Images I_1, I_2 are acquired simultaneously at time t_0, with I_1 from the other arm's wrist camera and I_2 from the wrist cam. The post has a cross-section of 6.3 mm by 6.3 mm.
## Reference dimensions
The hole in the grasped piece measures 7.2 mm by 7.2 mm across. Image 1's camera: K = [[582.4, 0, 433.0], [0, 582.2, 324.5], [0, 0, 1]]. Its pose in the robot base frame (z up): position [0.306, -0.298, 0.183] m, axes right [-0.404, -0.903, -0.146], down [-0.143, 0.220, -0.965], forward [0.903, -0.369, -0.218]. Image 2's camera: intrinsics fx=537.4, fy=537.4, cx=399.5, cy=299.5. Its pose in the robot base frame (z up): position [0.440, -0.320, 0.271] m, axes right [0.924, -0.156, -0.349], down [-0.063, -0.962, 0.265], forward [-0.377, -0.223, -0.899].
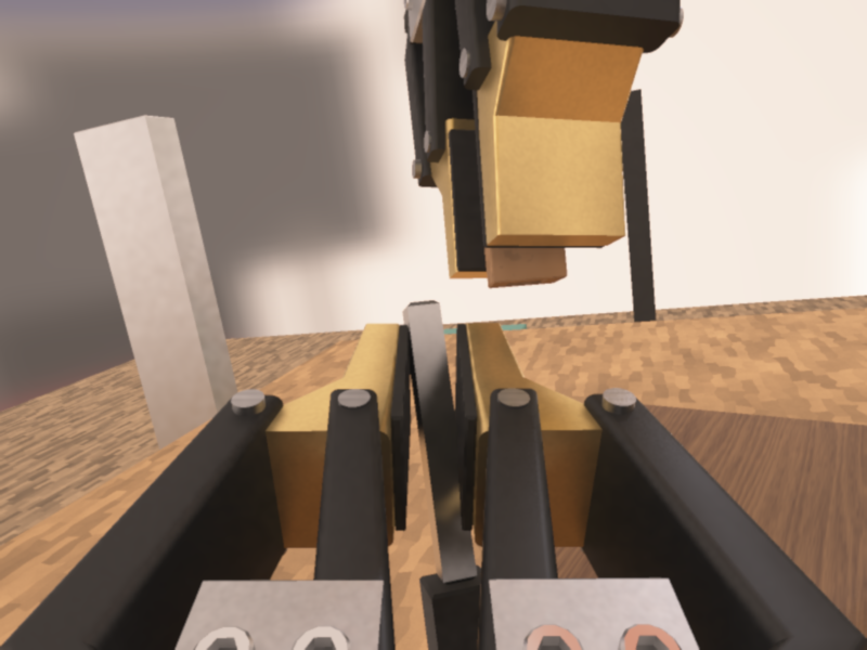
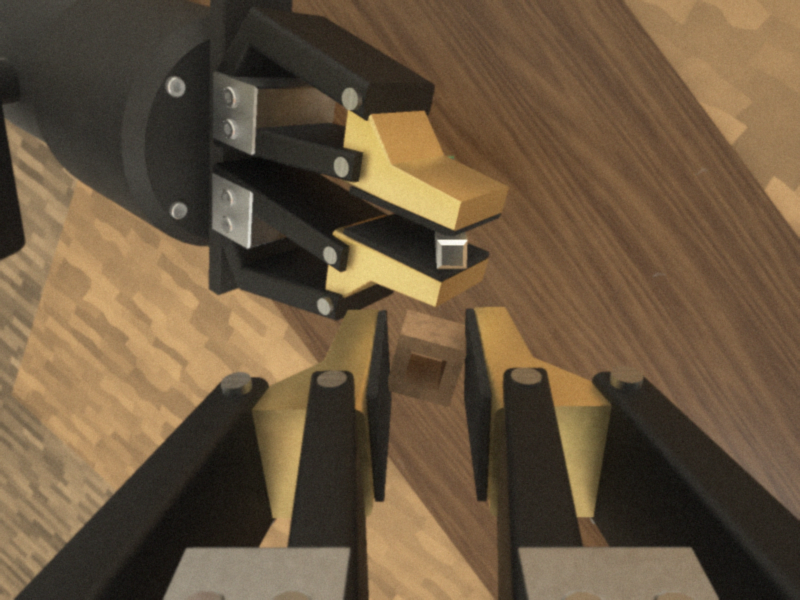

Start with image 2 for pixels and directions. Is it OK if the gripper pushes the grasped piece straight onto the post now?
No. Swing the grasped piece's rear end 6° to the right, pivoting on its leading end. Turn it 14° anticlockwise, as seen from its rear end. Shift the grasped piece 6.1 mm to the right and 19.6 mm nearer to the camera. Then slide it straight on.
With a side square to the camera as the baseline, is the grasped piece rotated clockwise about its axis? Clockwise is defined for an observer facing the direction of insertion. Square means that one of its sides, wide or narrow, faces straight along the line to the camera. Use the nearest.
yes
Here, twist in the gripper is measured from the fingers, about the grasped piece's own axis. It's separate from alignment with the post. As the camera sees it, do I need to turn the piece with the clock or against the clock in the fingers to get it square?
against
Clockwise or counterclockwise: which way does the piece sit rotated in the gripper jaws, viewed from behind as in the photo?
Clockwise
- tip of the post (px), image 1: (420, 303)
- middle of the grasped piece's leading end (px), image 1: (525, 283)
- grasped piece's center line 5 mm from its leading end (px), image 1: (523, 257)
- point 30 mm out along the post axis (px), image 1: (400, 153)
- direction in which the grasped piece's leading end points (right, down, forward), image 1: [0.08, 1.00, -0.02]
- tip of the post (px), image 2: (452, 255)
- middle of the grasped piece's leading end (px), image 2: (430, 343)
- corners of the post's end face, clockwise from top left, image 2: (441, 245), (463, 245), (462, 265), (441, 265)
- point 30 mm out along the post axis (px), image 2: (461, 309)
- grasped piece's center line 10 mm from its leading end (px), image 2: (425, 366)
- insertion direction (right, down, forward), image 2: [0.04, -0.36, 0.93]
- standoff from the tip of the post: 1.1 mm
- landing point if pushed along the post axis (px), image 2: (430, 341)
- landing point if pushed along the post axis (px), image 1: (526, 288)
